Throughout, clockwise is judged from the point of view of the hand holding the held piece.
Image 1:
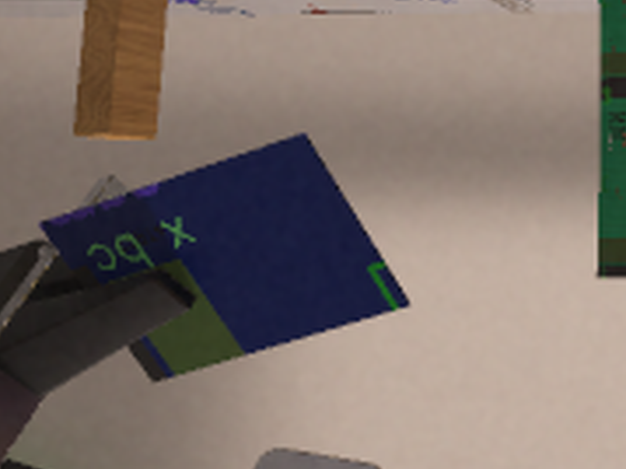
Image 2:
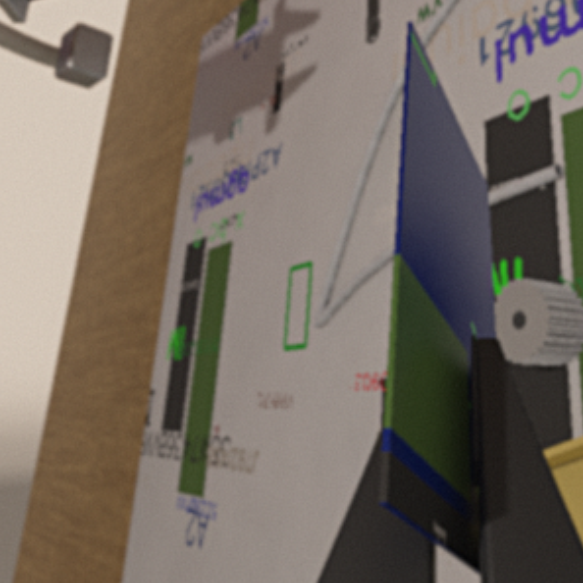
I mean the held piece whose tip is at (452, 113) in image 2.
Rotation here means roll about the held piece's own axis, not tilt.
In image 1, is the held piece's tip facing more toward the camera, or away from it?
Toward

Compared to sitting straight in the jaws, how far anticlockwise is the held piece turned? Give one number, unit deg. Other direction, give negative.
18

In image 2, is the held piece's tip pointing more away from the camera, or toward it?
Away

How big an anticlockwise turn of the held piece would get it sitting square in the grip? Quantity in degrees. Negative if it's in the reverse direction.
-18
